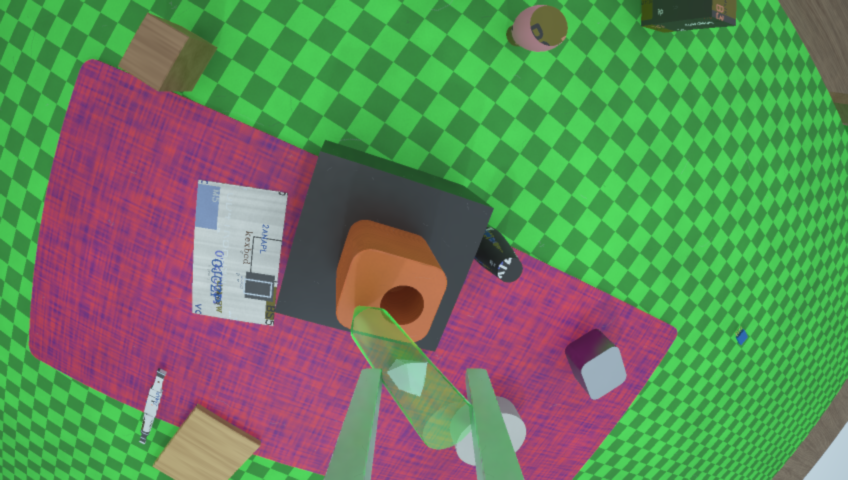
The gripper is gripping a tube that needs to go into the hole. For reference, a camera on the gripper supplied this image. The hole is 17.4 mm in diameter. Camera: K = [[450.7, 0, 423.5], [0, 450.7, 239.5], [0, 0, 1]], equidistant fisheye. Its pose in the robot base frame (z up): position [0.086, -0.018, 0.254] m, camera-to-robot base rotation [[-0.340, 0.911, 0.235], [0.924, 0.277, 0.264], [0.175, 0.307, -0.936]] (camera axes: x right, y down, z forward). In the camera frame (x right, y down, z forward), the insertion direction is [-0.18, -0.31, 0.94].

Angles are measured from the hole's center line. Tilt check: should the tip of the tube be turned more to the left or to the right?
right
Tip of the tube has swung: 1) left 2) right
1
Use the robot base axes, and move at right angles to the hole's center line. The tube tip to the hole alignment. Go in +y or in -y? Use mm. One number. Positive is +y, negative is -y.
15.9
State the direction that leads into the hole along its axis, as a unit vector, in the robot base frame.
[0.00, 0.00, -1.00]
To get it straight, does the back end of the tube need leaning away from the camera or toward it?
Toward the camera
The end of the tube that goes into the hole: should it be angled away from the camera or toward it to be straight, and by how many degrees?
Away from the camera, 3.1°
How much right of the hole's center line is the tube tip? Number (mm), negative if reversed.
-16.9
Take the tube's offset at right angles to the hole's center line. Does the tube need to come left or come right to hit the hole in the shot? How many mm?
Right, 16.9 mm
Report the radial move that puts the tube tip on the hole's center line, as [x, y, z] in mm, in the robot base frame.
[-5.9, 15.9, 0.0]
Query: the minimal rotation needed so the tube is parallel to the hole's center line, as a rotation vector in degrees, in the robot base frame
[15, 5, 0]
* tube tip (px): (358,310)
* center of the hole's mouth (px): (402,305)
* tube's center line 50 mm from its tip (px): (413,381)
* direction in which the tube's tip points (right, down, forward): [-0.44, -0.29, 0.85]
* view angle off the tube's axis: 32.1 degrees
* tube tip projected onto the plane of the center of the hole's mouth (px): (358,308)
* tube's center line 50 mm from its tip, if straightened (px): (367,387)
